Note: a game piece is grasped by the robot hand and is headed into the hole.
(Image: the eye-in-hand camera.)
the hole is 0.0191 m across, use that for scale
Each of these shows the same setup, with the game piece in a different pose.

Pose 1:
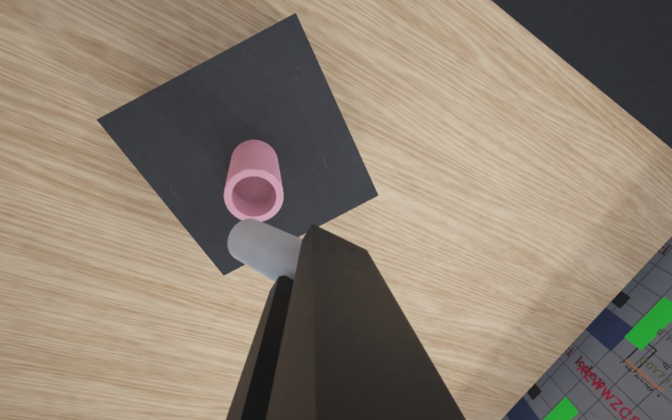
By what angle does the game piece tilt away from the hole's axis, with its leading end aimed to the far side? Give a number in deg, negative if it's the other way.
12
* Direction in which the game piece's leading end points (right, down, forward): [-0.70, -0.21, 0.68]

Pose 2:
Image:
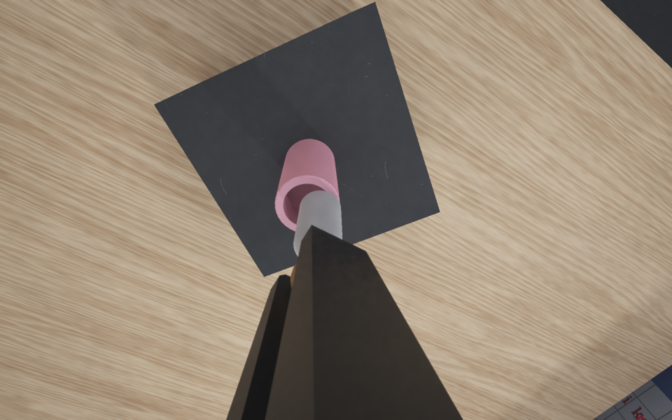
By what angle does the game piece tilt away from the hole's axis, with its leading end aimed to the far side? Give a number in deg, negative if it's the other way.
-1
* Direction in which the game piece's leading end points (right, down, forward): [-0.01, -0.47, 0.88]

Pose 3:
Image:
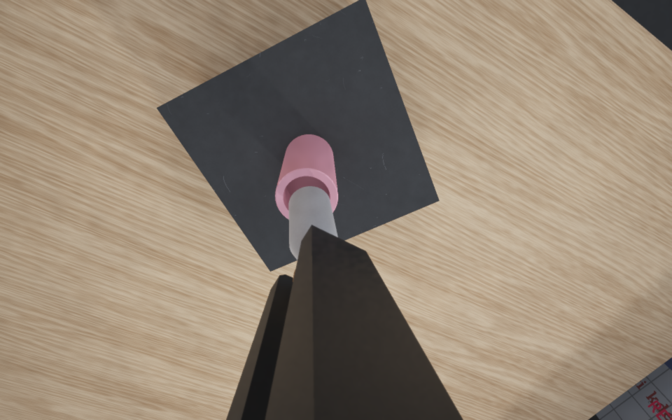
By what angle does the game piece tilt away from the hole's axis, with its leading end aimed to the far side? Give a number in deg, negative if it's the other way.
-4
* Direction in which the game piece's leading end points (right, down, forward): [-0.12, -0.51, 0.85]

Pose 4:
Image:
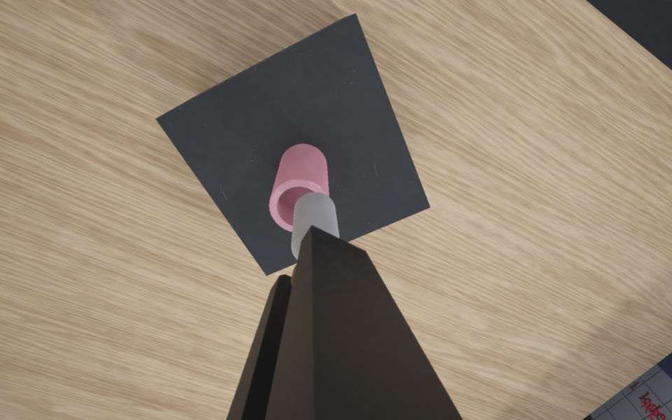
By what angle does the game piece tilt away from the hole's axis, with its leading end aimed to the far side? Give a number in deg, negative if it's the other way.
0
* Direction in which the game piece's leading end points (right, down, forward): [-0.07, -0.46, 0.89]

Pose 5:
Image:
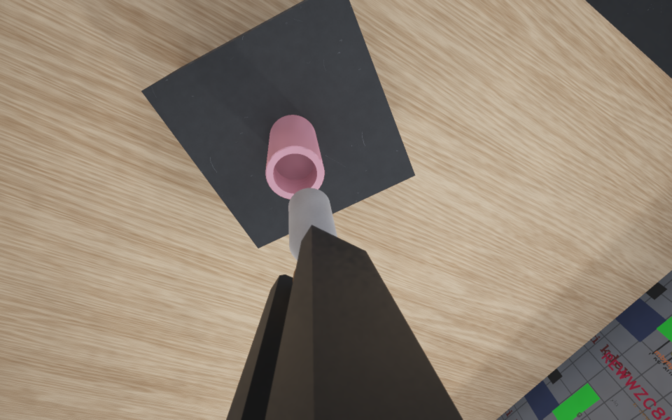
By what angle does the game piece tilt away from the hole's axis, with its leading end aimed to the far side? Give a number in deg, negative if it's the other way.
0
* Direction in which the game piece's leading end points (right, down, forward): [-0.12, -0.50, 0.86]

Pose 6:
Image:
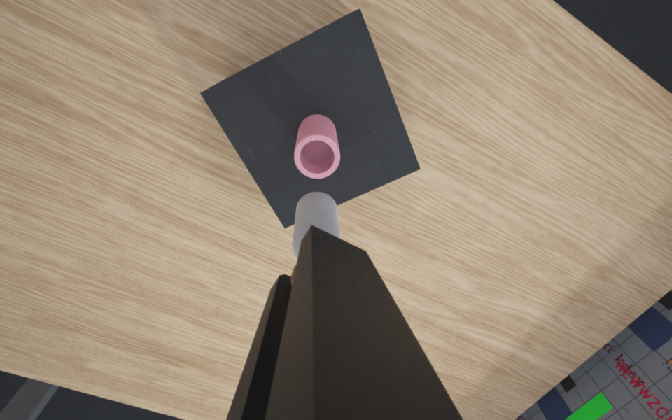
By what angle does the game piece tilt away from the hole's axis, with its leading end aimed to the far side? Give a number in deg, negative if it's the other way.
0
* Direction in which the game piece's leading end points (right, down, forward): [-0.05, -0.46, 0.89]
